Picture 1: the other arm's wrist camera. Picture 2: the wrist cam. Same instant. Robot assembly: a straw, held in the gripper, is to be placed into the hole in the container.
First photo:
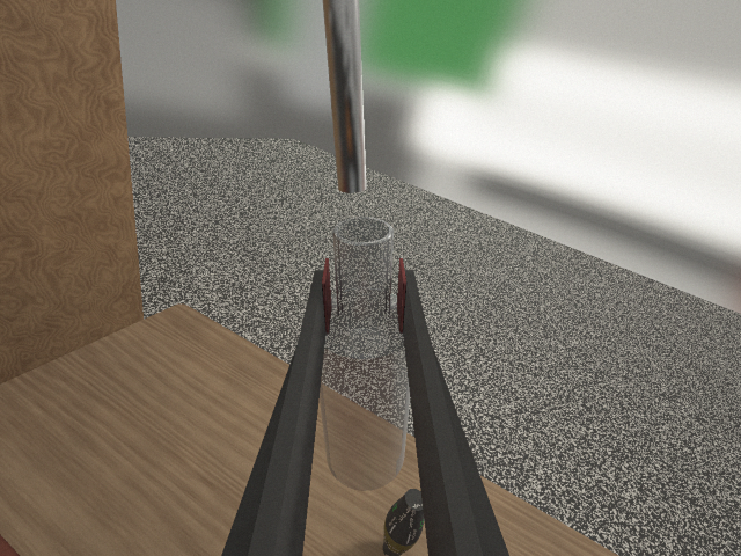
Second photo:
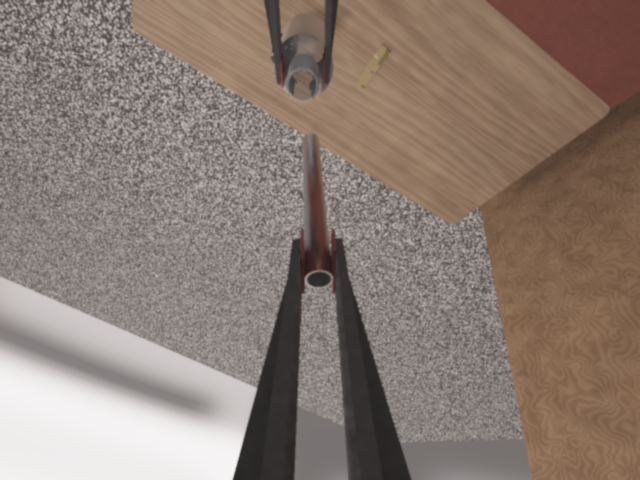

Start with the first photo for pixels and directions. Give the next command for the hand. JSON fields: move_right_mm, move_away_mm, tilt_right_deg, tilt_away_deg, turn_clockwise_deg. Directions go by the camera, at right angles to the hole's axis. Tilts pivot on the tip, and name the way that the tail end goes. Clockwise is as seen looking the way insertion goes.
{"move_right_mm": 3.3, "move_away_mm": -31.7, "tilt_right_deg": 2, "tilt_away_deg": -1, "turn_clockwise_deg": 0}
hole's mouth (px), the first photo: (363,229)
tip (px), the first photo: (352,188)
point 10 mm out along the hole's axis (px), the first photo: (362,197)
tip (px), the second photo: (310,141)
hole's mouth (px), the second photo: (302,85)
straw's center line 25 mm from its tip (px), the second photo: (311,162)
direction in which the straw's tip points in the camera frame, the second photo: [-0.05, -0.69, 0.72]
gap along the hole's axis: 0.7 mm
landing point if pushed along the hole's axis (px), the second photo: (310,140)
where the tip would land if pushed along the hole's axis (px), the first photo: (352,189)
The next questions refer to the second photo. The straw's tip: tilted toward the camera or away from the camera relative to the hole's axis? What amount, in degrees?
1 degree toward
